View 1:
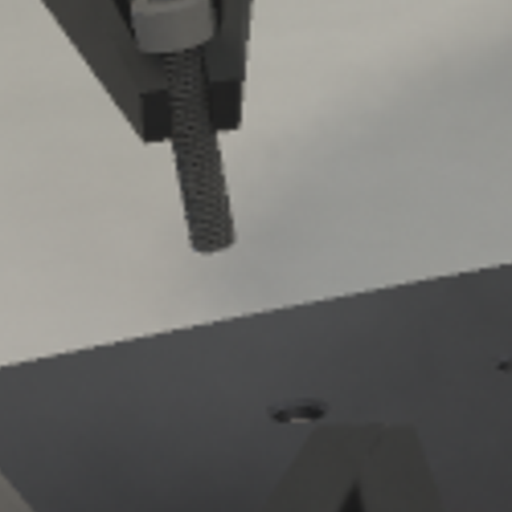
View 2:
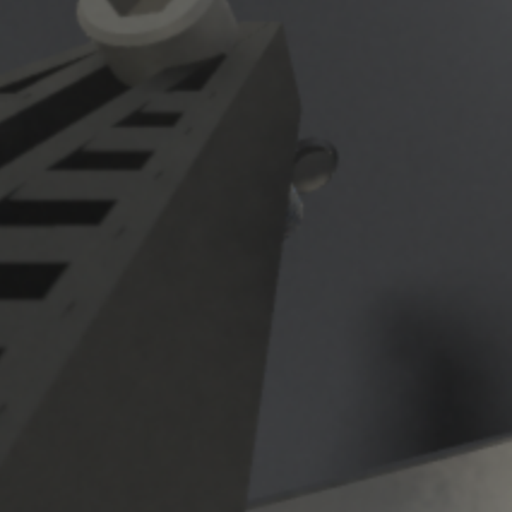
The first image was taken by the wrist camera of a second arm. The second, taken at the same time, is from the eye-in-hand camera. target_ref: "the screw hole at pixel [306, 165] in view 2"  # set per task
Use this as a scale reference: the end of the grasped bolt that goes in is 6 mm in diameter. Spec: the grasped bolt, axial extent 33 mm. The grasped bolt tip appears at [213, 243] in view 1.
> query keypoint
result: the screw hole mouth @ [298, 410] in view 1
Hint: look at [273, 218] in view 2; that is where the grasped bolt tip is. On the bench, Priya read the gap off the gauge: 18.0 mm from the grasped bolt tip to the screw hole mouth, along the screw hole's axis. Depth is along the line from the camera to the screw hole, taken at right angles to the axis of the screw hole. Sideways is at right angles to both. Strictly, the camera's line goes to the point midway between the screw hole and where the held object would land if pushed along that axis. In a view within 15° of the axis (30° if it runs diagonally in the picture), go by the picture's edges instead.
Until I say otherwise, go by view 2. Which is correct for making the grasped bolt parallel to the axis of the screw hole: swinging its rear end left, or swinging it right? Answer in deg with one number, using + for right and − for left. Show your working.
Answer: Tip at [273, 218]
30 mm back along its center line: [160, 19]
If it were straight, that would be at [96, 56]
The difference has a component of 71.7 px right
At about 14.83 px/mm, that's 71.7 / 14.83 = 4.8 mm
Its rear end leans asin(4.8 / 30) = 9° that way, so its tip points left
=> -9
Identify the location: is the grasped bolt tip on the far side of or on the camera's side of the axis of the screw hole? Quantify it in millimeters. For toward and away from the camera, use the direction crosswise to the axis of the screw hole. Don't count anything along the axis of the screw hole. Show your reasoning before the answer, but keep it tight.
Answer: View 2: tip at [273, 218], screw hole at [306, 165]
View 1: tip at [213, 243], screw hole at [298, 410]
Let g be the gap along the axis, d the offset away from view 2's camera, and s the offset to the right in view 2
s ≈ -6.4 mm
In view 2 it looks -2.1 mm out along the axis: 0.58 g + 0.81 d + 0.04 s = -2.1
In view 1 it looks 21.7 mm out along the axis: 0.93 g - 0.2 d - 0.3 s = 21.7
Solving: g = 18.0 mm, d = -15.2 mm
=> 15.2 mm to the camera's side
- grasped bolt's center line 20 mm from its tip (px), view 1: [186, 96]
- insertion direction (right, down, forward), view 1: [0.00, 0.91, 0.42]
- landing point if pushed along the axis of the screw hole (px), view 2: [338, 278]
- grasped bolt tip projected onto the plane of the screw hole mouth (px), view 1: [224, 377]
